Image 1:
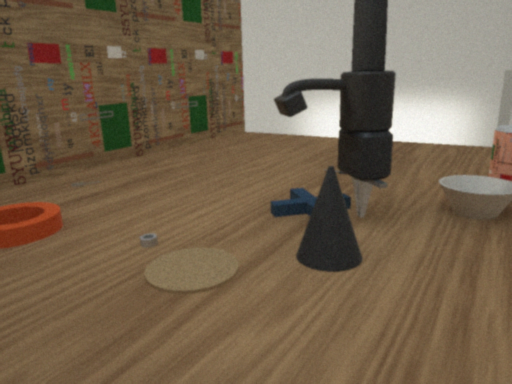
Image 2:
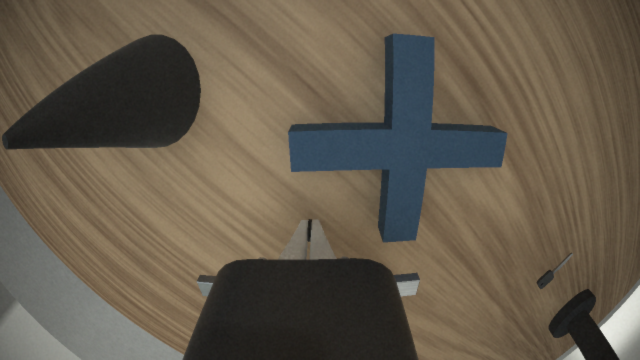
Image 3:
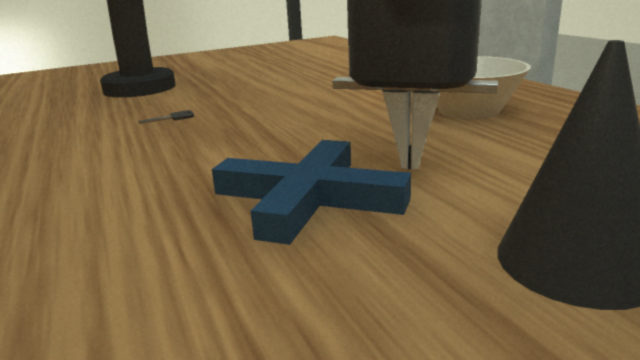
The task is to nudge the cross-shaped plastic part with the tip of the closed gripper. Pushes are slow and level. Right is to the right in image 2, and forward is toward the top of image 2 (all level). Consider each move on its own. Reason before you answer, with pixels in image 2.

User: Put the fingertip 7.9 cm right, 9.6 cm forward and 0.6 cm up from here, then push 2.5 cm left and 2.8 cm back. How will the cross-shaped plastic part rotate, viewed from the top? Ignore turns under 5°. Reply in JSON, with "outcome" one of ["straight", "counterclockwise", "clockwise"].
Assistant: Center of mass: [405, 144]
Path: [454, 73] to [409, 118]
Looking along the push, its line passes 1.0 cm right of the center of mass.
Pushing on the right turns it counterclockwise.
Answer: {"outcome": "counterclockwise"}

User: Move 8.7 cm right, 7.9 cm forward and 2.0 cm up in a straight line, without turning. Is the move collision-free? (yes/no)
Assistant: Path of the gripper's tip: [310, 222] to [475, 109]
Height above the table: 0.4 cm to 2.5 cm
After 5.2 cm, a finger hits the cross-shaped plastic part at [389, 179].
Answer: no

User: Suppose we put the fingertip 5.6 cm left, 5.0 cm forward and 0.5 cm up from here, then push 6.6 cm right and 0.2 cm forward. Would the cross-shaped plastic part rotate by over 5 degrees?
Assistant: Center of mass: [405, 144]
Path: [212, 151] to [327, 146]
The line of the push goes through the center of mass.
That leaves almost no lever to turn it.
Answer: No
